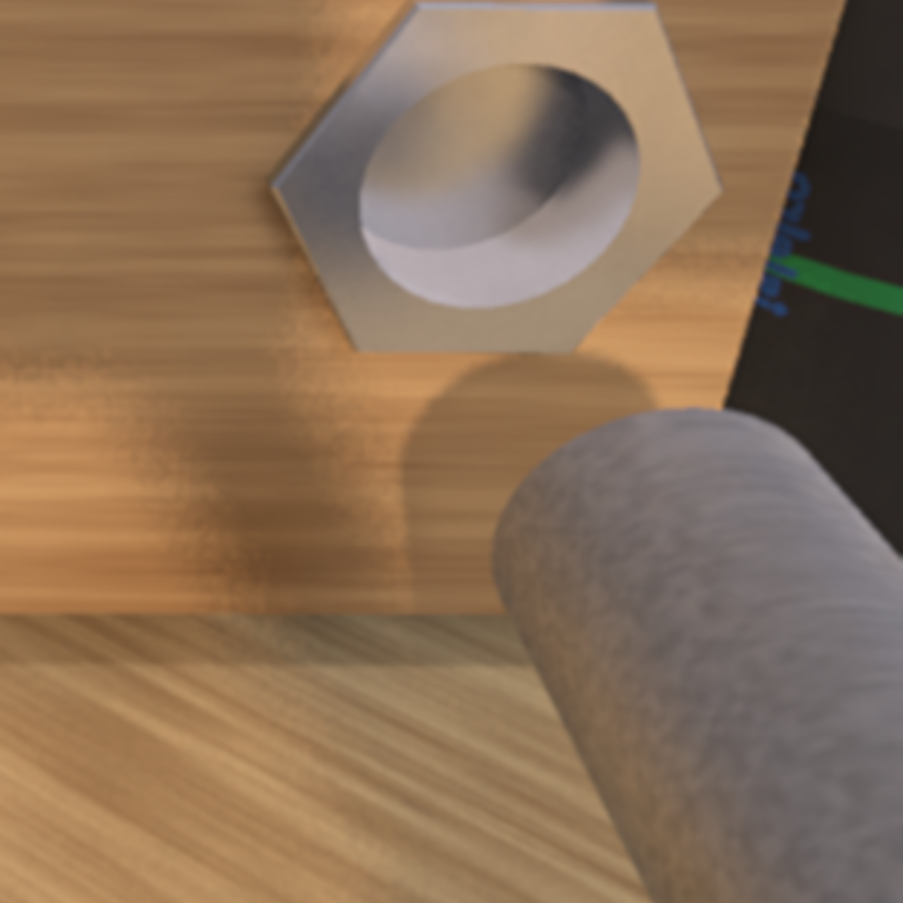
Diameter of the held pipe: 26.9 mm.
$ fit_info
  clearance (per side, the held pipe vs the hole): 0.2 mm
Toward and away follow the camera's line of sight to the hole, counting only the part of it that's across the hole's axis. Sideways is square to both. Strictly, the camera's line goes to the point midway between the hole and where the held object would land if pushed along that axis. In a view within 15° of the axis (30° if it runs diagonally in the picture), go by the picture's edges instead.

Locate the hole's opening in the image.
(499, 190)
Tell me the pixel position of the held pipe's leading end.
(657, 540)
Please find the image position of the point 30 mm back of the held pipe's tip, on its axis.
(875, 866)
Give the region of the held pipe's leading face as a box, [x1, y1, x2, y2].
[491, 408, 827, 662]
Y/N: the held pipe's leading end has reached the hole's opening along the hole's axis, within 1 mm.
No
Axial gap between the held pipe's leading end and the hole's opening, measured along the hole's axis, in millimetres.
31.9 mm
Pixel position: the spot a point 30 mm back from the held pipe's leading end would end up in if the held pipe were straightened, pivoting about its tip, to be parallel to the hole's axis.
(894, 866)
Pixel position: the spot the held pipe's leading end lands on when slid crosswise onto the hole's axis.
(663, 382)
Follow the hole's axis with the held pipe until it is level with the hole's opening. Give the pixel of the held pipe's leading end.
(501, 326)
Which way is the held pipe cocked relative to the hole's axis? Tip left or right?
Right
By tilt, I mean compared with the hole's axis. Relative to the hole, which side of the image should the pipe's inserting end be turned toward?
Left
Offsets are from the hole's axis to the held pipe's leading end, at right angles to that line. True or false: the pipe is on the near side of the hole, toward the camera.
False
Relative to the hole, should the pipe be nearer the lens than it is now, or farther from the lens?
Nearer
